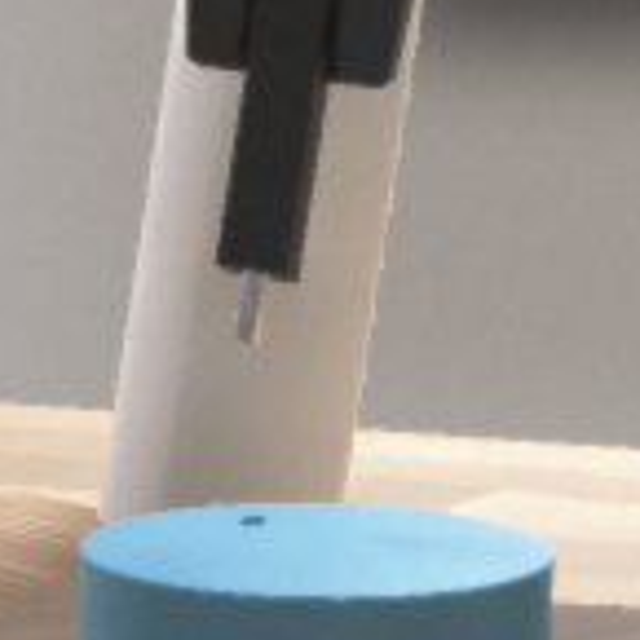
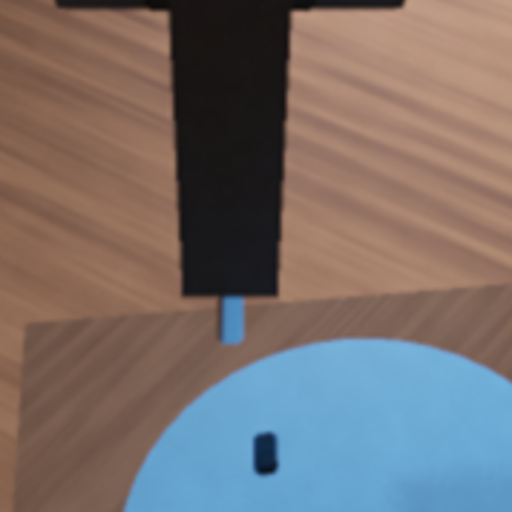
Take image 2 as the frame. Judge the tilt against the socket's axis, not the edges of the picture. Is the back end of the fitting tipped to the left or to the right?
right

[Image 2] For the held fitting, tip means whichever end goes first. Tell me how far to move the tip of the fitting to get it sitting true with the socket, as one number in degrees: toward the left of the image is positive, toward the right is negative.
-7.9°

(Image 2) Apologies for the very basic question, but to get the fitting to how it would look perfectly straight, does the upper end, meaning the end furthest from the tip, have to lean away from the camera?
No

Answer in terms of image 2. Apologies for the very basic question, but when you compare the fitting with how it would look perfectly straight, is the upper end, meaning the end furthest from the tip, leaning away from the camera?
Yes

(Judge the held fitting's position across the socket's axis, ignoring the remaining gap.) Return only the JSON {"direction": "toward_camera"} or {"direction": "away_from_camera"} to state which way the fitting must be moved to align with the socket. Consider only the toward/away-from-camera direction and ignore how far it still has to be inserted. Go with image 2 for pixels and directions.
{"direction": "toward_camera"}

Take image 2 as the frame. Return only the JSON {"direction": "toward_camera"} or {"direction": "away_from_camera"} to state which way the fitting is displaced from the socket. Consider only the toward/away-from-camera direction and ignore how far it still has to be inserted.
{"direction": "away_from_camera"}

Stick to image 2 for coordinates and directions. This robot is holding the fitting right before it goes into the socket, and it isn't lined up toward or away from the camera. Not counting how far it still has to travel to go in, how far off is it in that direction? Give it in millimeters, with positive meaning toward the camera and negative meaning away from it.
-3 mm

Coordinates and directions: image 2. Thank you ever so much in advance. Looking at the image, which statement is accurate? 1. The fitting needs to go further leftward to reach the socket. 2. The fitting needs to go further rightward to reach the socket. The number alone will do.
2

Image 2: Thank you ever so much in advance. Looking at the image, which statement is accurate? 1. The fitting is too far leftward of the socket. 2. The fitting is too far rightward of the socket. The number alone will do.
1
